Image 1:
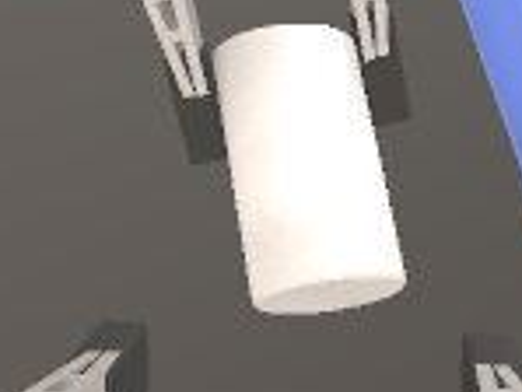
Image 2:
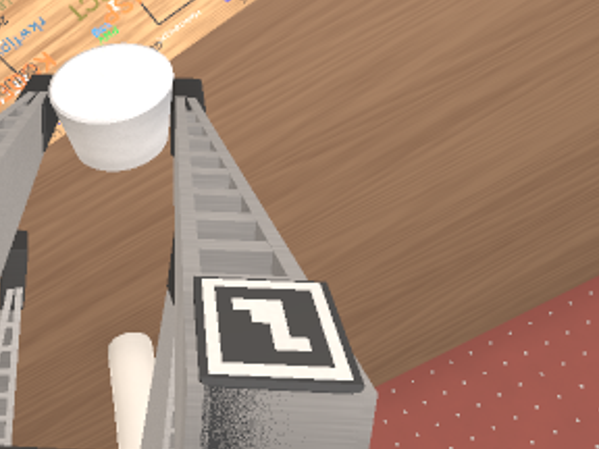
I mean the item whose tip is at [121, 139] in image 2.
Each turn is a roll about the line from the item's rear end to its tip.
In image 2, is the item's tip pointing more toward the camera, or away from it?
Away
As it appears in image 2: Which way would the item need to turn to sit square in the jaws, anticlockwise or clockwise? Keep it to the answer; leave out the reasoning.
Clockwise
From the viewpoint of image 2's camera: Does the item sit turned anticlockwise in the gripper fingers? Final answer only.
Yes
